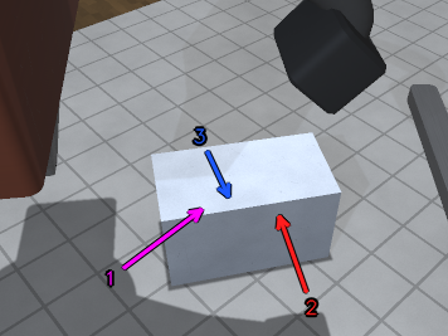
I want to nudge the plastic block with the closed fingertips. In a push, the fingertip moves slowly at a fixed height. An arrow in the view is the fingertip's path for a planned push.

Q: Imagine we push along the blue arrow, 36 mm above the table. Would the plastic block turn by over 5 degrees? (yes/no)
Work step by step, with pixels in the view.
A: The push goes from [207, 152] to [228, 195].
In the view, it goes mostly down.
The center of mass is at [243, 207]. Projected to the push's height, it's at [243, 198].
The push's line passes left of the center of mass.
Pushing down, left of the center of mass, turns it counterclockwise.
Answer: yes
